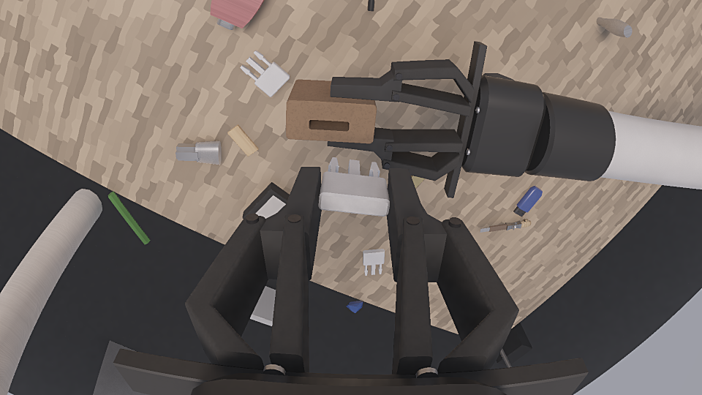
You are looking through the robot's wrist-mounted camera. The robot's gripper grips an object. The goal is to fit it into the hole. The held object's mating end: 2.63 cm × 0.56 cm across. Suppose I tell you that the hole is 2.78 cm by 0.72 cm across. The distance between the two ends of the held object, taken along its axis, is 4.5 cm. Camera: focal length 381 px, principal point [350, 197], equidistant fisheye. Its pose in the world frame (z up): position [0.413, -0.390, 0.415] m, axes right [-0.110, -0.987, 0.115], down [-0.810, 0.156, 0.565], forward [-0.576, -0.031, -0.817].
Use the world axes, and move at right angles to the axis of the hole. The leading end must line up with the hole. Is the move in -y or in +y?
+y
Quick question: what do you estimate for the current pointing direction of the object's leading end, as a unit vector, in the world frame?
[-0.14, -0.10, -0.99]
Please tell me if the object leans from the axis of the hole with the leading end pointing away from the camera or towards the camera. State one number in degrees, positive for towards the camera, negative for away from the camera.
-6
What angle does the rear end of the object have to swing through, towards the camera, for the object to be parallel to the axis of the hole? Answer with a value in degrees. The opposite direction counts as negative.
-6
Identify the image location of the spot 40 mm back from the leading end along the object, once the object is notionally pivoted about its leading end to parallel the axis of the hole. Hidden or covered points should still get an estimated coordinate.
[356, 207]
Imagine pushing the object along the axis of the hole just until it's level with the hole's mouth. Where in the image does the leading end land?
[351, 119]
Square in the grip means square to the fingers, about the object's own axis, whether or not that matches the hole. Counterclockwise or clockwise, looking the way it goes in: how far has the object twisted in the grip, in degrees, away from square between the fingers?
clockwise, 6 degrees
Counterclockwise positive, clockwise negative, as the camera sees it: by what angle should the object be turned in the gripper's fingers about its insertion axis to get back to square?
6°
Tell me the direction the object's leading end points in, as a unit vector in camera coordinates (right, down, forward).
[0.00, -0.46, 0.89]
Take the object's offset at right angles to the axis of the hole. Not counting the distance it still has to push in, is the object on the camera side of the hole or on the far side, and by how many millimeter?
On the camera side, 5 mm.
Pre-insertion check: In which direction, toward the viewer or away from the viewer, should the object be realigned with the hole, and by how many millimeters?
Away from the viewer, 5 mm
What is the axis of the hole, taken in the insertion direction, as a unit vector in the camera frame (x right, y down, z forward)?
[-0.02, -0.55, 0.84]
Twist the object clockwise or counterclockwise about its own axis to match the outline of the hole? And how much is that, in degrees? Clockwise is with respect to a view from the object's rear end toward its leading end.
counterclockwise, 3°
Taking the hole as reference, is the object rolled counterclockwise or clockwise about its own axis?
clockwise
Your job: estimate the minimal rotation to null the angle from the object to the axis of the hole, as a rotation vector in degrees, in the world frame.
[1, -6, 0]
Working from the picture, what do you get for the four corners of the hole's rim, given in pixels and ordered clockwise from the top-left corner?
[309, 119], [349, 121], [348, 131], [308, 129]
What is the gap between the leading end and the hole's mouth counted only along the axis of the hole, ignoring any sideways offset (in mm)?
66 mm
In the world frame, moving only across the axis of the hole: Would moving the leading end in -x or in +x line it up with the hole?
-x
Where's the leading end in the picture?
[353, 164]
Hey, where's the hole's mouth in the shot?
[329, 125]
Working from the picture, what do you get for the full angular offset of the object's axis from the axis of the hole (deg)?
6°
